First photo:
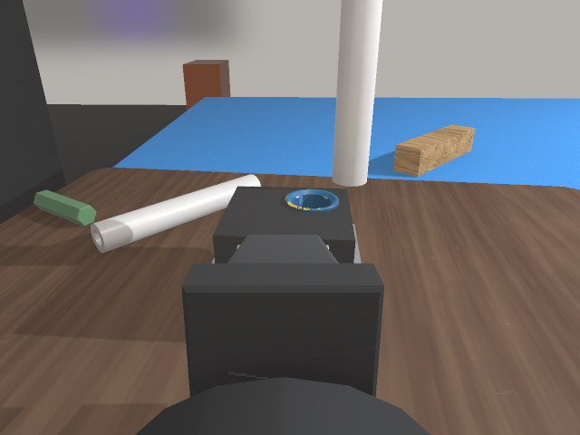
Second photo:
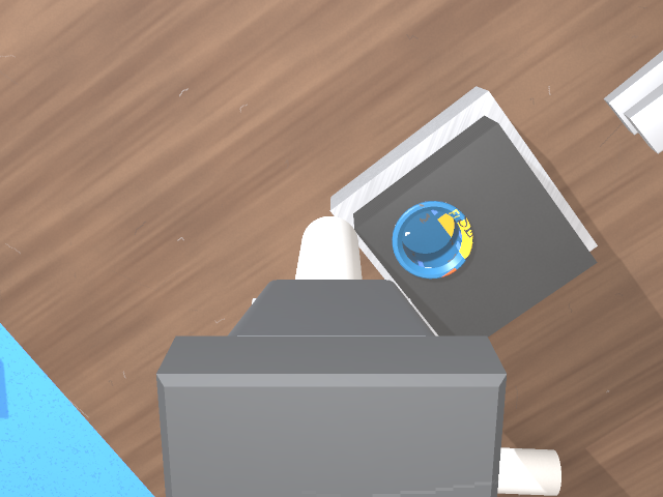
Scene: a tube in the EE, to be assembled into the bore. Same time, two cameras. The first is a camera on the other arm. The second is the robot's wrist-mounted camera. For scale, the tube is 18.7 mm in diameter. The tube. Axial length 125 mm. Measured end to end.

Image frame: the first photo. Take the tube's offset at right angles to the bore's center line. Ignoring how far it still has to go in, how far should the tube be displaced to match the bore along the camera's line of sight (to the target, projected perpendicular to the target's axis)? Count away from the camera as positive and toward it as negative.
-28.1 mm
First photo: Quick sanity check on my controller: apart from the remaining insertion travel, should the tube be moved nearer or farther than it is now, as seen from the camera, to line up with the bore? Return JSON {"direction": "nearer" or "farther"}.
{"direction": "nearer"}
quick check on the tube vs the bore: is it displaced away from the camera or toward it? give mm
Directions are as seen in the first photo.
away from the camera, 28.1 mm
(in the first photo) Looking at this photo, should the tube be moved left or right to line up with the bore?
It should be moved left.
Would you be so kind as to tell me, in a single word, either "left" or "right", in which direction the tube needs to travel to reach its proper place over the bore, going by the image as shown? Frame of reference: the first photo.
left
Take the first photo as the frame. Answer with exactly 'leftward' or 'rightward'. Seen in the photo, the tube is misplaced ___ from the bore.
rightward
